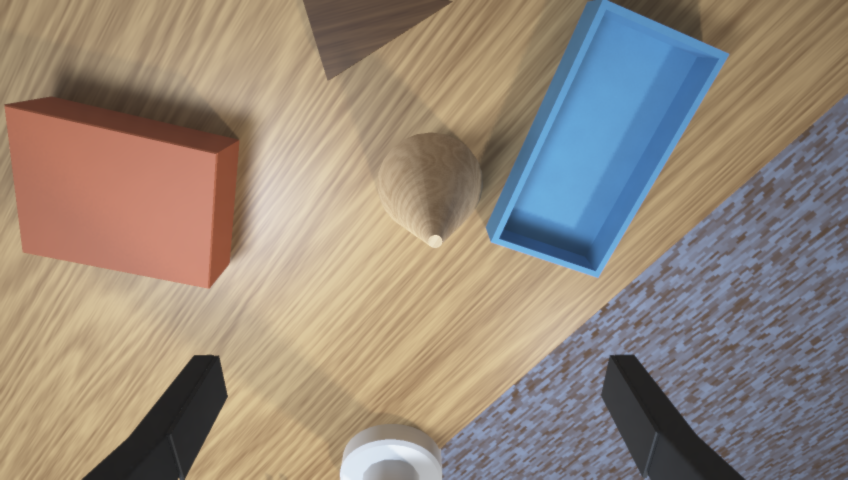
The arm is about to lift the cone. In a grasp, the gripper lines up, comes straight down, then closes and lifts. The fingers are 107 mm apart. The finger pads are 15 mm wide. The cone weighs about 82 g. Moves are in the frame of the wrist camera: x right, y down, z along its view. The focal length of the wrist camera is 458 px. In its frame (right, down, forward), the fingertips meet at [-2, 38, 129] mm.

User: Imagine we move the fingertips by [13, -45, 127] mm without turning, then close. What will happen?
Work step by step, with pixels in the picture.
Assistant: Open fingertips: [346, 227] and [538, 228]
Their height above the table: 64 mm
Way in: clear.
The fingers overlap it by 28 mm from their tips.
Width at the pads: 26 mm
Once gripped, the pads press on it about 20° from head-on.
Weight: about 82 g
Center of mass: [431, 197], 4 mm horizontally from the middle of where it's gripped
The pads can hold that.
Answer: It's held firmly, and lifts cleanly.
